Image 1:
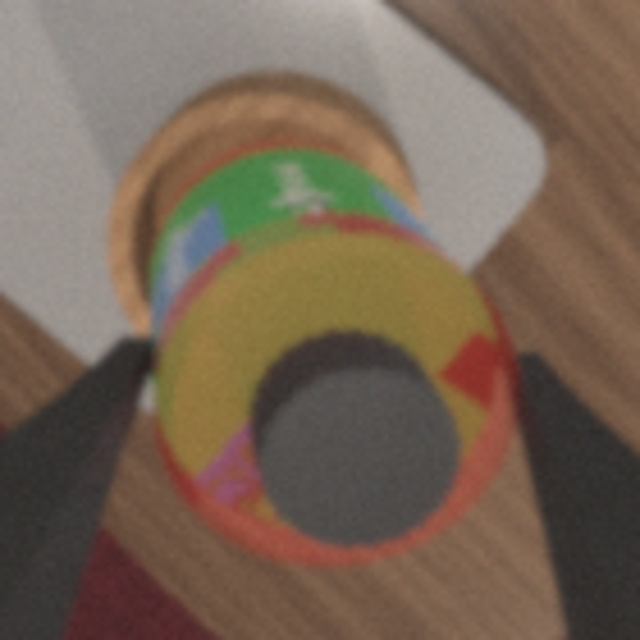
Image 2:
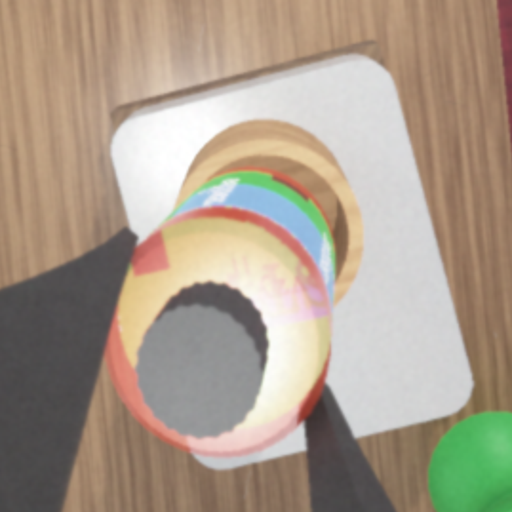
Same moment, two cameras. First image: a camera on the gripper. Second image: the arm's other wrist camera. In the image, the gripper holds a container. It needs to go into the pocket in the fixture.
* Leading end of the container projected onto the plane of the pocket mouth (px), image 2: (253, 231)
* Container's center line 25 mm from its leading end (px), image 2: (239, 279)
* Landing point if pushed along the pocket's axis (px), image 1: (287, 246)
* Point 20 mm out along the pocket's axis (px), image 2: (268, 266)
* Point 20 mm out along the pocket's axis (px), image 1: (256, 287)
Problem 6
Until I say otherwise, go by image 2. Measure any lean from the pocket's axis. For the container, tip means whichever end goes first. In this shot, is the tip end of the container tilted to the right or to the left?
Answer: It's tilted to the right.
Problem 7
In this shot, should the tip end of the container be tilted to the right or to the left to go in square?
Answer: It should be tilted to the left.
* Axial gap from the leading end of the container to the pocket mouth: 12 mm
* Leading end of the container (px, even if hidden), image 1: (284, 266)
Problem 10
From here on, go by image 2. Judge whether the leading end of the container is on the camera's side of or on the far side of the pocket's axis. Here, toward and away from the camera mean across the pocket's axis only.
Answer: Camera's side
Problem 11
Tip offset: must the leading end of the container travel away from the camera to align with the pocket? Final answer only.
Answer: Yes
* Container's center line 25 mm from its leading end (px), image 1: (304, 318)
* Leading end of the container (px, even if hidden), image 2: (253, 247)
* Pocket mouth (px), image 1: (265, 251)
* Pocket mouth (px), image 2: (266, 236)
